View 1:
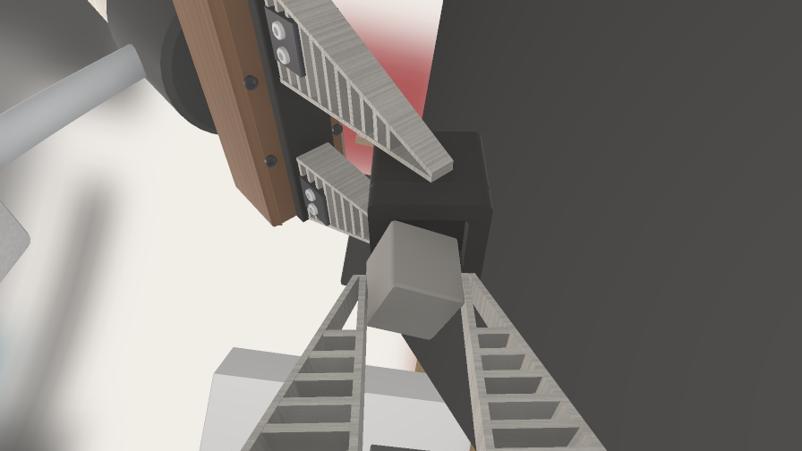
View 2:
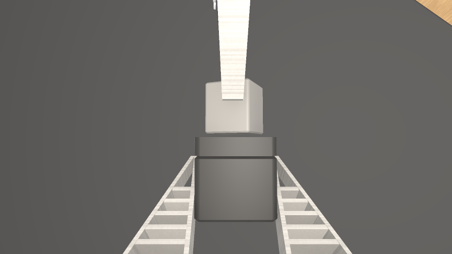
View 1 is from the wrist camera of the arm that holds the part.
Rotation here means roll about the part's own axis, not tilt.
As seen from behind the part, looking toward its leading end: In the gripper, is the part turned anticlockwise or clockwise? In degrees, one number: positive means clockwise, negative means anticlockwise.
24

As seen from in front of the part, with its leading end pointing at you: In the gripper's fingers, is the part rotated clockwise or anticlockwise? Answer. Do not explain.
anticlockwise

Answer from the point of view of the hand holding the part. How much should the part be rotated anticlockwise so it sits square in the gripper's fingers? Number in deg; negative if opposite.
24
